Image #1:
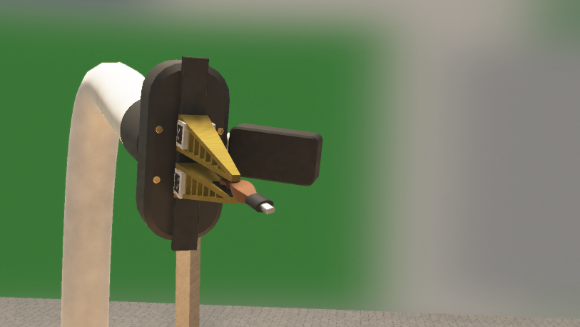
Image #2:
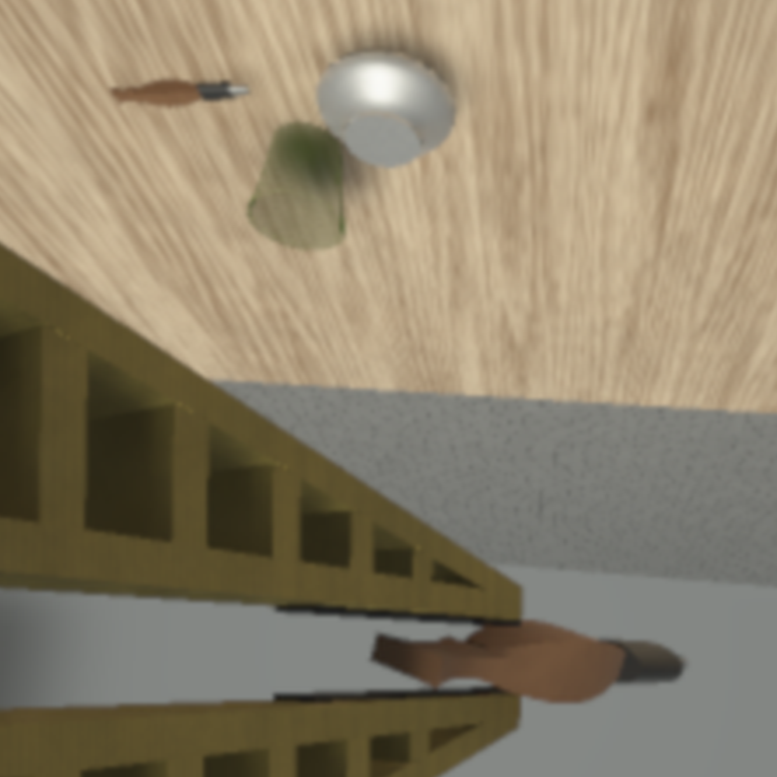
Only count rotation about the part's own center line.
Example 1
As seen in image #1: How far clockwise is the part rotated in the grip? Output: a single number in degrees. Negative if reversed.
-17

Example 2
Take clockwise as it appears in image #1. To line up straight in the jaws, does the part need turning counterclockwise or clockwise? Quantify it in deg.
17° clockwise

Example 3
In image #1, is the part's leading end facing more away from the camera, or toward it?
Toward
